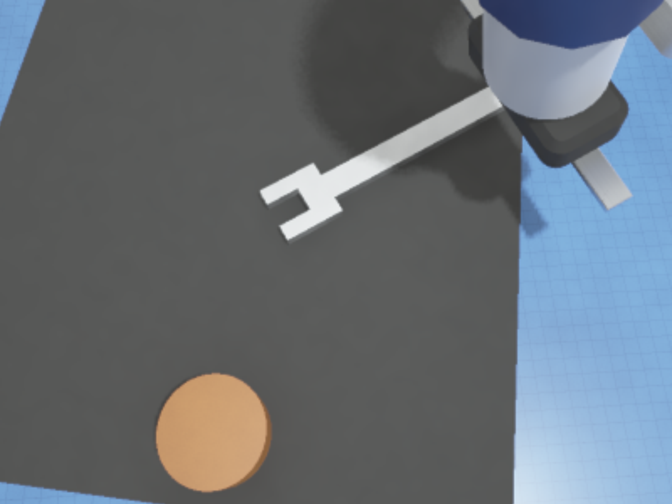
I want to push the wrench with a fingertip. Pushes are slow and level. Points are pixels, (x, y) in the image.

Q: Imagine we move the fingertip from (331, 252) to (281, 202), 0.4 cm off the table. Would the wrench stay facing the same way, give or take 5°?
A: No.
